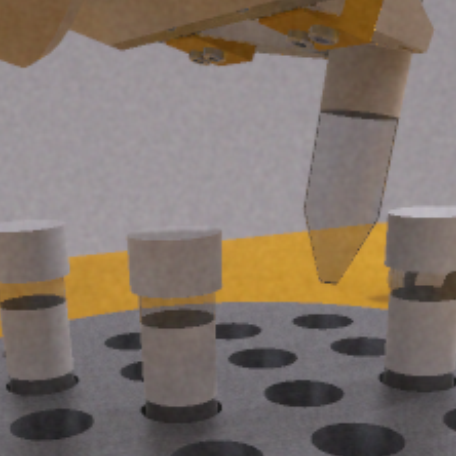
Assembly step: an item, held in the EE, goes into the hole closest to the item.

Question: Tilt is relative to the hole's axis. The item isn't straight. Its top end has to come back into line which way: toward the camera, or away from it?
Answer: toward
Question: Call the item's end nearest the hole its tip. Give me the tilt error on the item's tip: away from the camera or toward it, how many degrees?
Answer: Toward the camera, 5°
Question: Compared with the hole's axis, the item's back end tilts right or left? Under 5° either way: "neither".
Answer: right
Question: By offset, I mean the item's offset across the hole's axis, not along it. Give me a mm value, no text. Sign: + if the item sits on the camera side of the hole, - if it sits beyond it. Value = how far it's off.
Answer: -4.1
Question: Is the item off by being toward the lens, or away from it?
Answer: Away from the lens, 4.1 mm.
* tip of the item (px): (328, 282)
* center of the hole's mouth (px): (303, 393)
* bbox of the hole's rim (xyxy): [263, 380, 343, 407]
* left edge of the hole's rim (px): (263, 392)
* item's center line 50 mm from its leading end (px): (366, 74)
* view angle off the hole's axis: 70°
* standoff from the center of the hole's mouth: 2.99 cm
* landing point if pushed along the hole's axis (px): (324, 388)
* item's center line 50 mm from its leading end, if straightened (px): (336, 72)
